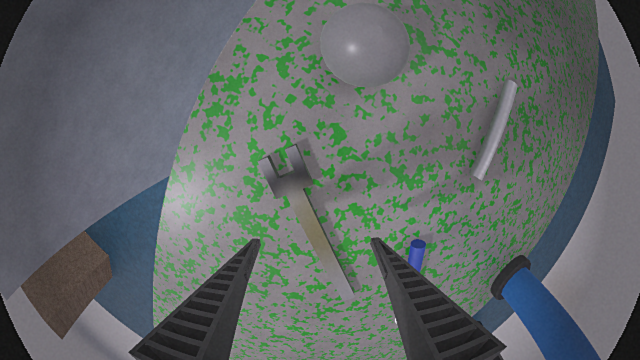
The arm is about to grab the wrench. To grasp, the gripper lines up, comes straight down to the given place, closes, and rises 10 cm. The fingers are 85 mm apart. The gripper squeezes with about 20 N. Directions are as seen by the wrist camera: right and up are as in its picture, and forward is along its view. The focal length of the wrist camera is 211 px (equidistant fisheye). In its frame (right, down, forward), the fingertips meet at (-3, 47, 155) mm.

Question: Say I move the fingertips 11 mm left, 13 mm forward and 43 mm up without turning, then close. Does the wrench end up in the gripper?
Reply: Yes
